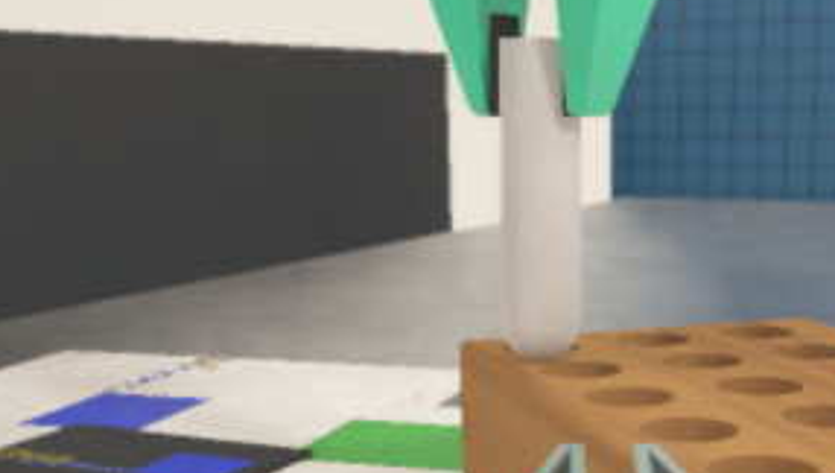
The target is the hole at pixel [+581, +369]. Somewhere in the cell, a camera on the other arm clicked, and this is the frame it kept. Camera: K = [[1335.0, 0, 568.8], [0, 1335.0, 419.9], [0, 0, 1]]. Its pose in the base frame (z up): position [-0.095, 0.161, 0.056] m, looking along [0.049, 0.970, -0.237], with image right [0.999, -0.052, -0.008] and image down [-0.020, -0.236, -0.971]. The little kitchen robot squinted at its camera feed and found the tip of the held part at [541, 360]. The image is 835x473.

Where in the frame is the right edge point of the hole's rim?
[622, 369]
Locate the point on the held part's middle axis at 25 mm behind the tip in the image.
[540, 236]
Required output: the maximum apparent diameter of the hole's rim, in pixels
84
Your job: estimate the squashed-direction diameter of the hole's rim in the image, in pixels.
17
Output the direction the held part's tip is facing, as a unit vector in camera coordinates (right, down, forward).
[0.00, 0.97, 0.23]
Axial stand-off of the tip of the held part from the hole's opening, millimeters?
0 mm
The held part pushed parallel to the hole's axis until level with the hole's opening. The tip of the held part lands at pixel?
[541, 361]
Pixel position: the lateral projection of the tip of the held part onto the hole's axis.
[581, 368]
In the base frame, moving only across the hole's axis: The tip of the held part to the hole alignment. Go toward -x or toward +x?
+x
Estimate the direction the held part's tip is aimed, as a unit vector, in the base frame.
[-0.01, -0.01, -1.00]
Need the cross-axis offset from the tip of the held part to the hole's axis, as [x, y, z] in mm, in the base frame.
[7.6, -9.5, 0.0]
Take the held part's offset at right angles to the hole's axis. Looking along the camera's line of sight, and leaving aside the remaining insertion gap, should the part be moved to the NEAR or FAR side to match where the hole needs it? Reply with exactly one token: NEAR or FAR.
NEAR
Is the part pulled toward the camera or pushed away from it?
pushed
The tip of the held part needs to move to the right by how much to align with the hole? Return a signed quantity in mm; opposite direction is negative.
8
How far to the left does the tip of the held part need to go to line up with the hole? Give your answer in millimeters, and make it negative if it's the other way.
-8
